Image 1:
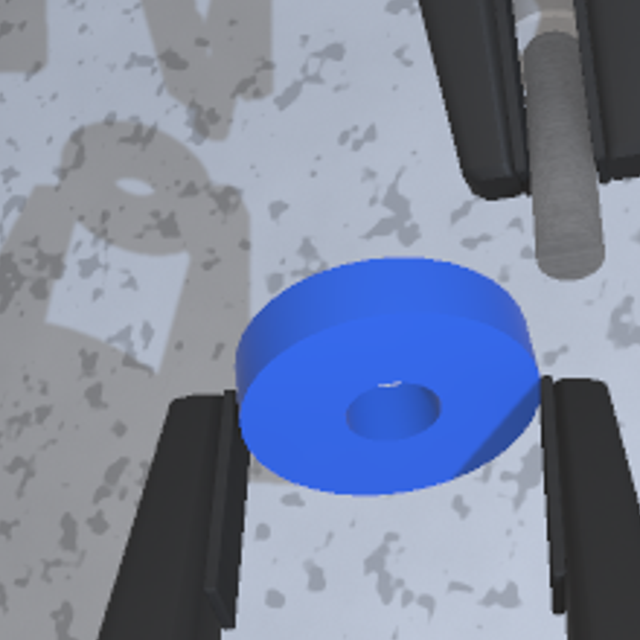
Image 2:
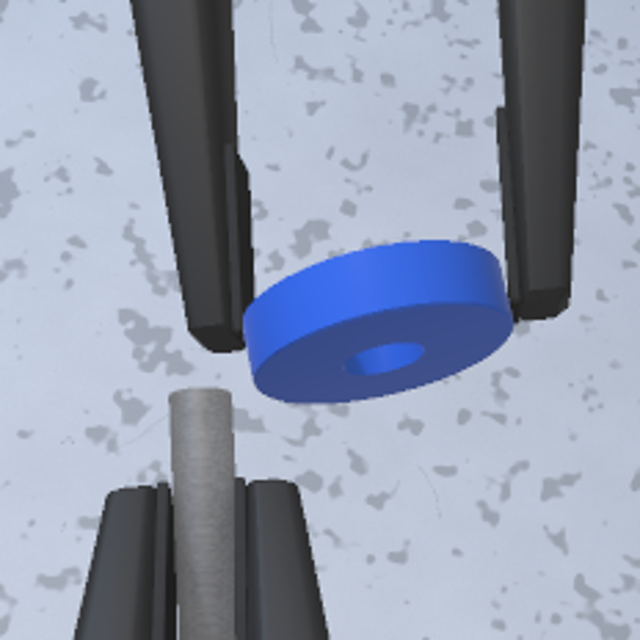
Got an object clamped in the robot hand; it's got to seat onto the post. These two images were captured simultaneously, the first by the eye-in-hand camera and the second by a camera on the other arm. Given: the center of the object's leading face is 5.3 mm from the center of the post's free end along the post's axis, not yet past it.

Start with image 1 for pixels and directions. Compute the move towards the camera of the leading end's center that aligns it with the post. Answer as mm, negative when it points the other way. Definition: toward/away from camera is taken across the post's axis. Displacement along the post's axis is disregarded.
10.9

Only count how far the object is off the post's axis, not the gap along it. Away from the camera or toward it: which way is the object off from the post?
away

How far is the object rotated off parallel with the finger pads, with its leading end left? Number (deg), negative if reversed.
9

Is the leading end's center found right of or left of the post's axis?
left

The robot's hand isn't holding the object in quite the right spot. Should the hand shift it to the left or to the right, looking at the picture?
It should shift it to the right.

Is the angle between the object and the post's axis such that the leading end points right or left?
left
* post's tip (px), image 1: (570, 257)
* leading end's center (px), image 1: (384, 358)
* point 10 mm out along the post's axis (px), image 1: (576, 324)
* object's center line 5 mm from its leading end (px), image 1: (390, 391)
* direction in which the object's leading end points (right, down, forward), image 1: [-0.19, -0.83, 0.52]
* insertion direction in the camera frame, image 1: [-0.04, -0.84, 0.54]
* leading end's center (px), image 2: (383, 359)
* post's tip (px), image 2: (200, 395)
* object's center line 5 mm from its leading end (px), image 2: (375, 323)
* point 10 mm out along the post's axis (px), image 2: (197, 319)
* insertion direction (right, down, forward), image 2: [0.05, 0.99, -0.10]
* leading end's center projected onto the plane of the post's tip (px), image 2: (385, 398)
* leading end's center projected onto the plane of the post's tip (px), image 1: (385, 323)

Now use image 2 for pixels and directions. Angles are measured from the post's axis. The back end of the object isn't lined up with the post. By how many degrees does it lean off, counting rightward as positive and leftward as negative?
-8°

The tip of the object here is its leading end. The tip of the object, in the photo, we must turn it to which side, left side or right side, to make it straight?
left
